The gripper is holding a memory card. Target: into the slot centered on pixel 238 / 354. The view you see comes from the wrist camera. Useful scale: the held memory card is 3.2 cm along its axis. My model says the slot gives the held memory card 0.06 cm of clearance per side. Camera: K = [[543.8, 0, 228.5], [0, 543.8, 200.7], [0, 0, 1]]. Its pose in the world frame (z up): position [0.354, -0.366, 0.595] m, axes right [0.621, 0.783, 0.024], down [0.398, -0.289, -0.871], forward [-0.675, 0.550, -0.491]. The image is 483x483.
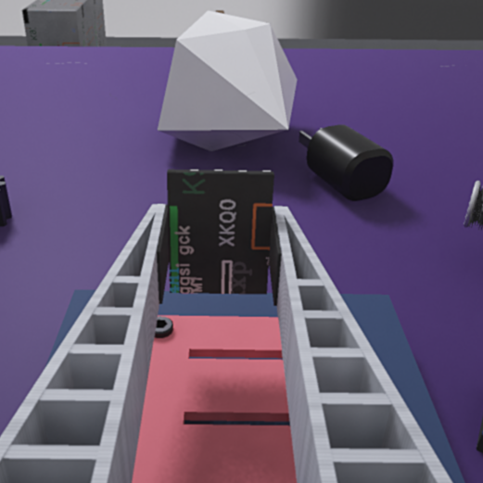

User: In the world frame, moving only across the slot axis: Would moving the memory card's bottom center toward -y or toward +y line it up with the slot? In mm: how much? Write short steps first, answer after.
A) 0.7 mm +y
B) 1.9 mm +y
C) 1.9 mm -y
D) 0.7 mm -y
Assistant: Move to the right ≈ 5.6 mm, along [0.64, 0.77, 0.00]
Move away from the viewer ≈ -5.7 mm, along [-0.77, 0.64, 0.00]
y: 5.6 × 0.77 + -5.7 × 0.64 = 0.7 mm
Answer: A
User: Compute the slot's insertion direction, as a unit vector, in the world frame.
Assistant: [0.00, 0.00, -1.00]
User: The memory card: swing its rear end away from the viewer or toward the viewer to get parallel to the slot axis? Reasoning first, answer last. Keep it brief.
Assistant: Bottom at [218, 291]
30 mm back along its center line: [220, 179]
If it were straight, that would be at [220, 185]
The difference has a component of 5.6 px away from the viewer
At about 2.07 px/mm, that's 5.6 / 2.07 = 2.7 mm
Its rear end leans asin(2.7 / 30) = 5° that way, so its bottom points toward the viewer
Answer: Toward
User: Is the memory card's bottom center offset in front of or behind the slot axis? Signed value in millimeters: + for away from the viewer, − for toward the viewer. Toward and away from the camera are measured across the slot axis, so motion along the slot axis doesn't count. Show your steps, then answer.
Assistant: Bottom at [218, 291], slot at [238, 354]
Gap along the axis ≈ 15.2 mm
Pushed straight in, it lands at [217, 337]
Its miss has a component of 16.1 px away from the viewer
Scale that way ≈ 2.81 px/mm
Offset = 16.1 / 2.81 = 5.7 mm
Answer: +5.7
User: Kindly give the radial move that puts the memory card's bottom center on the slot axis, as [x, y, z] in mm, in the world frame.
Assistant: [8.0, 0.6, 0.0]
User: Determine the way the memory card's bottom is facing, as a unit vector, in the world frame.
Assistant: [0.07, -0.06, -1.00]
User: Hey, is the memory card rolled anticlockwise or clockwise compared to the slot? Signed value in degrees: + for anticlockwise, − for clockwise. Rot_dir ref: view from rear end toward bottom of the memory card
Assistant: 0
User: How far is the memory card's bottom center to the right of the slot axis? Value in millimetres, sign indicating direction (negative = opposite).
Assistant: -5.6
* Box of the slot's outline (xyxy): [188, 348, 289, 360]
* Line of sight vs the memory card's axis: 56°
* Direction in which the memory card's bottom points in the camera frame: [-0.02, 0.91, 0.41]
